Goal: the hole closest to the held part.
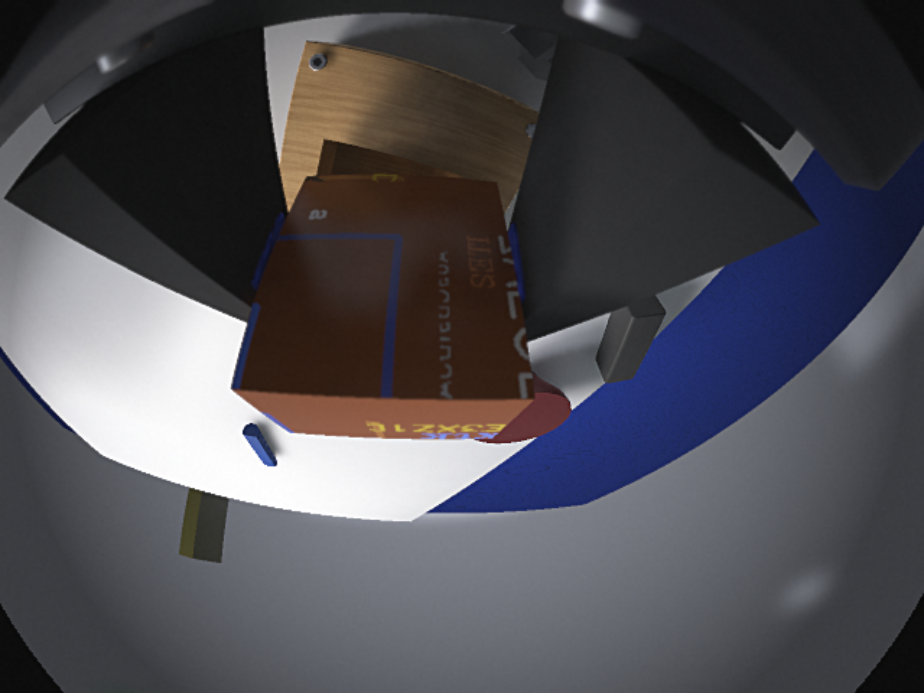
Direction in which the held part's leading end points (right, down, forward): [-0.04, -0.88, 0.47]
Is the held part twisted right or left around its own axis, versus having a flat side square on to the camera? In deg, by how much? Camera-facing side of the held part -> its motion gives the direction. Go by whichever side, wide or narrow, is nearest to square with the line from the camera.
Left, 5°
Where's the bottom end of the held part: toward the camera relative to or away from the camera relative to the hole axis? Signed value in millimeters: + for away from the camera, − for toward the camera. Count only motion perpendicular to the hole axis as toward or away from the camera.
0
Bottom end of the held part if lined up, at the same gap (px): x=396, y=216
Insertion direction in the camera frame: [-0.08, -0.76, 0.64]
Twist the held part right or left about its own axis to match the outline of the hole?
Right
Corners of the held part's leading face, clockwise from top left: x=306, y=175, x=496, y=181, x=476, y=257, x=324, y=252
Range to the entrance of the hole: 10.7 cm
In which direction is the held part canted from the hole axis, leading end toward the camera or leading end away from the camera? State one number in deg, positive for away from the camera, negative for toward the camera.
-12
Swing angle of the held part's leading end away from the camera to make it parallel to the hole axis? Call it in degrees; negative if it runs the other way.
12
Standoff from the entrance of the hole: 5 mm
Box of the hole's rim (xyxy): [306, 138, 499, 271]
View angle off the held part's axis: 40°
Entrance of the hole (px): x=397, y=209
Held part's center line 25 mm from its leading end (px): x=392, y=280
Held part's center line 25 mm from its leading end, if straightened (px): x=394, y=265
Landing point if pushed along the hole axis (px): x=400, y=210
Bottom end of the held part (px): x=399, y=218
